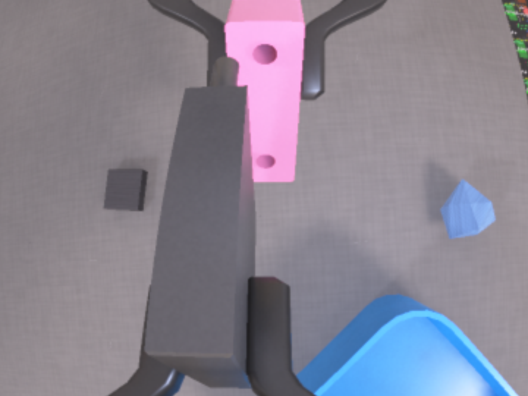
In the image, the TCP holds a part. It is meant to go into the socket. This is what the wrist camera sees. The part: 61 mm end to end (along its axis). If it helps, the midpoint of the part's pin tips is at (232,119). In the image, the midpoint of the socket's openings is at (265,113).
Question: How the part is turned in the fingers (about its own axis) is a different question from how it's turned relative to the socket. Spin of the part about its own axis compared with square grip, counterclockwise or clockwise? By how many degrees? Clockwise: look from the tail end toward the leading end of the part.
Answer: 0 deg
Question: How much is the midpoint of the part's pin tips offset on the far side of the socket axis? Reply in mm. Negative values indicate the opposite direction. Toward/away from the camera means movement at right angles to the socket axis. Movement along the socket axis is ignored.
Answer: -0.8
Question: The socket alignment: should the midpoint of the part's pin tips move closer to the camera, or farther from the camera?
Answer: farther
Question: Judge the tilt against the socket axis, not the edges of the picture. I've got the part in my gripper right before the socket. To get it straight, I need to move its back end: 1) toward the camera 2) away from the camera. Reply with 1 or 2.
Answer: 1
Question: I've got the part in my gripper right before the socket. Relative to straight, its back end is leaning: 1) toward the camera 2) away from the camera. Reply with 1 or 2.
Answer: 2
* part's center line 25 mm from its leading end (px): (225,204)
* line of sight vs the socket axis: 36 deg
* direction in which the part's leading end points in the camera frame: [0.00, -0.94, 0.34]
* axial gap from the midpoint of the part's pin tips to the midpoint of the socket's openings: 4.6 mm
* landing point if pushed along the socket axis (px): (234,109)
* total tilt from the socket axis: 8 deg
